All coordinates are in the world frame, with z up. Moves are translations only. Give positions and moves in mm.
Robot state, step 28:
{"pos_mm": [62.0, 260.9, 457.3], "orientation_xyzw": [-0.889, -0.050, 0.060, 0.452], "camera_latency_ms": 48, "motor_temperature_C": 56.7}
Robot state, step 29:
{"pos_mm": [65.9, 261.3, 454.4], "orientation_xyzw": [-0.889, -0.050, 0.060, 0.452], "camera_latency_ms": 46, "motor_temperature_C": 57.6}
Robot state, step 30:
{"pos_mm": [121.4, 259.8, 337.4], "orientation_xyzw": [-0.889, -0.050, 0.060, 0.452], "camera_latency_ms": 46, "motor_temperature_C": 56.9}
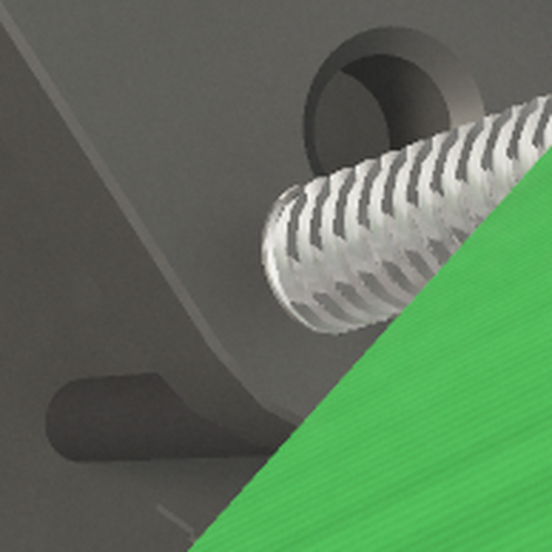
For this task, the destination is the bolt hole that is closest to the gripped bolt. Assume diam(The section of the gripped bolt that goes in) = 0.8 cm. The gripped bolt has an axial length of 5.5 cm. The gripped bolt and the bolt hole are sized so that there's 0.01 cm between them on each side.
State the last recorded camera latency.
46 ms
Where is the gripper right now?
[121.4, 259.8, 337.4]
